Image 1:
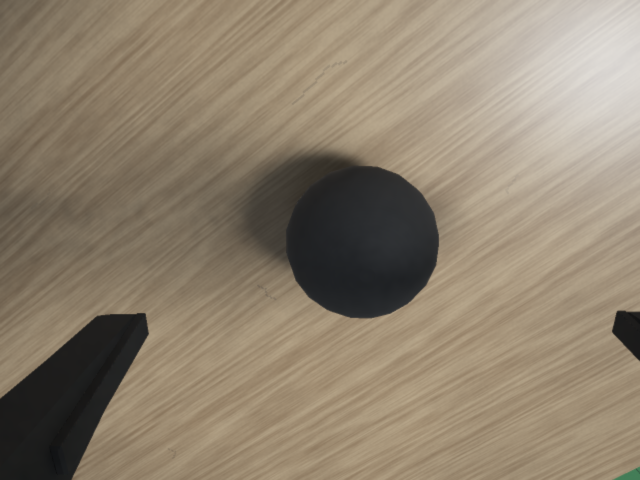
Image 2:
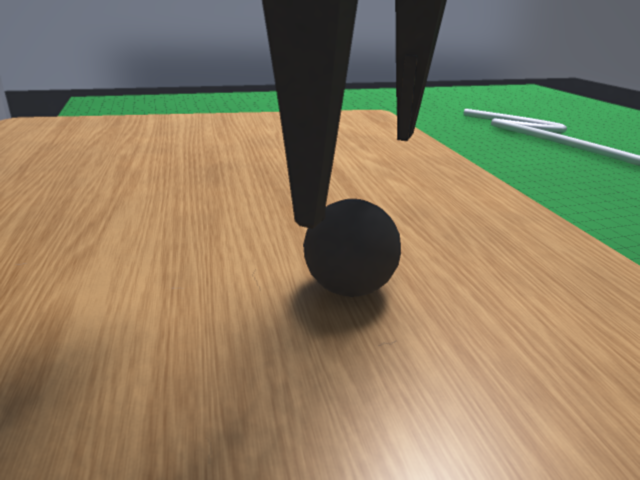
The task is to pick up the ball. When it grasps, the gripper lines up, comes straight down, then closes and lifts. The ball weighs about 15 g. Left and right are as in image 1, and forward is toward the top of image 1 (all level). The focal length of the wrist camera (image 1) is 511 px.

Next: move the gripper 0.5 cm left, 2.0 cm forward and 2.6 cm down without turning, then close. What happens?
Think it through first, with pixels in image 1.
Open fingertips: (152, 182) and (547, 179)
Their height above the table: 2.2 cm
Way in: clear.
The fingers overlap it by 0.8 cm from their tips.
They only catch its edge, so the first finger pushes it aside.
Answer: A finger catches its edge, and pushes it aside.

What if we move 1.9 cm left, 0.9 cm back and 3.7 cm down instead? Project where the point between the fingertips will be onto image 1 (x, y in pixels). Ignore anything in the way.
(290, 276)

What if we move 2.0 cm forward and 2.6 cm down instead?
(371, 180)

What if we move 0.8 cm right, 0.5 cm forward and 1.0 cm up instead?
(437, 327)

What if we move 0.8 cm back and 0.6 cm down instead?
(374, 338)

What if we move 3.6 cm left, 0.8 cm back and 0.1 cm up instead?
(189, 358)

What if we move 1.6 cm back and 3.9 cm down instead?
(362, 297)

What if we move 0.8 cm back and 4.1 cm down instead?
(362, 267)
